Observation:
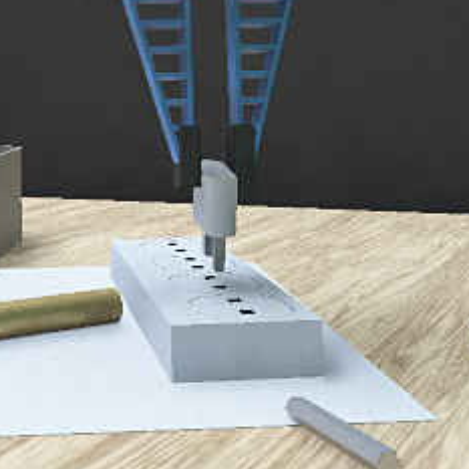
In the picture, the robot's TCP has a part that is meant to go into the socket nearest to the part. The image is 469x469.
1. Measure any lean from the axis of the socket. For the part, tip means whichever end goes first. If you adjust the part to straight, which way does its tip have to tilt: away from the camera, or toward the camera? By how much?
Toward the camera, 7 degrees
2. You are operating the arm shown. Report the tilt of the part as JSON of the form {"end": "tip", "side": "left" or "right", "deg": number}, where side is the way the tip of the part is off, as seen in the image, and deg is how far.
{"end": "tip", "side": "left", "deg": 2}
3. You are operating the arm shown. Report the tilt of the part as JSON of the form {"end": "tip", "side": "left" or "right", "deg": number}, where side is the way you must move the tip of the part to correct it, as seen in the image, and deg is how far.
{"end": "tip", "side": "right", "deg": 2}
